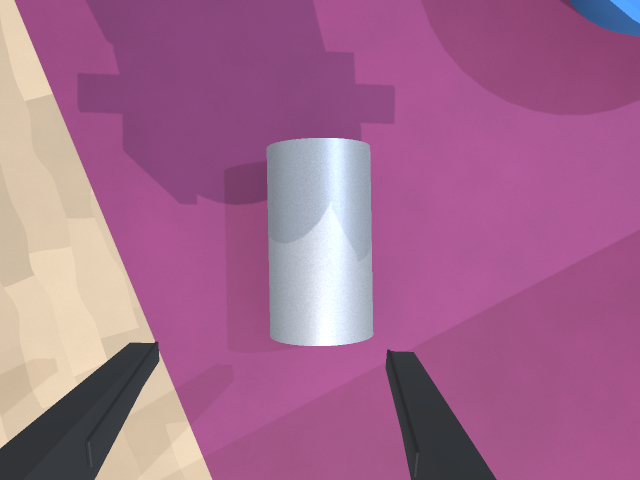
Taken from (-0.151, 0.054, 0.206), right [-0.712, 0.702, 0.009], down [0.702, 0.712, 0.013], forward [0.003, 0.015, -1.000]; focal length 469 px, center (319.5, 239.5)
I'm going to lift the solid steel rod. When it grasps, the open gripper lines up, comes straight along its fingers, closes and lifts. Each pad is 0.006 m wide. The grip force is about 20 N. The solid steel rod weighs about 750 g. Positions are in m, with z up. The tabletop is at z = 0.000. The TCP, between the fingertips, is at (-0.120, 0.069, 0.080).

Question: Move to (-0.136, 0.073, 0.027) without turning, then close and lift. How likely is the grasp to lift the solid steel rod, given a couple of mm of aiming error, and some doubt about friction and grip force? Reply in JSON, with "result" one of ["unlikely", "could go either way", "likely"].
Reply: {"result": "could go either way"}
